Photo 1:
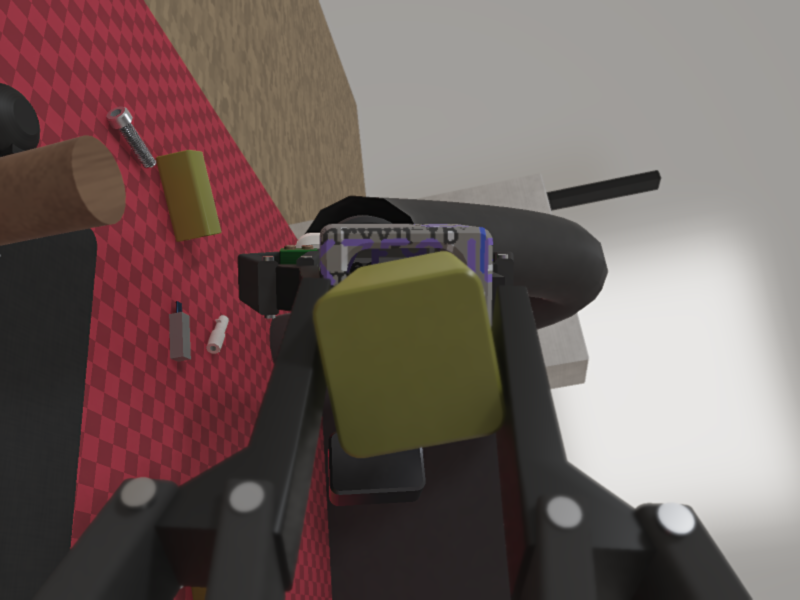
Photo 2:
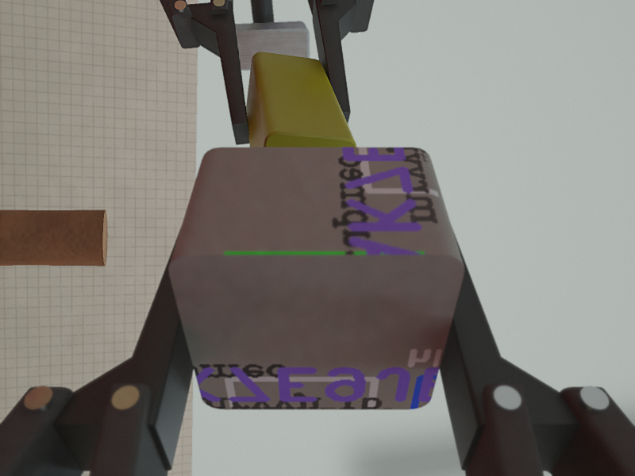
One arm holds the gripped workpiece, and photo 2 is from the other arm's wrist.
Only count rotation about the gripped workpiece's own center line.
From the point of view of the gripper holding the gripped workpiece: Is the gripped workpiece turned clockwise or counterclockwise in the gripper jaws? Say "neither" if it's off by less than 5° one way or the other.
Counterclockwise
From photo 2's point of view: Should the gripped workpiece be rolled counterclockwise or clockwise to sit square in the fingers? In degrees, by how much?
Counterclockwise, 13°
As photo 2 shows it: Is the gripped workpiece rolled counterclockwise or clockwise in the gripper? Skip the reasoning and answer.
Clockwise
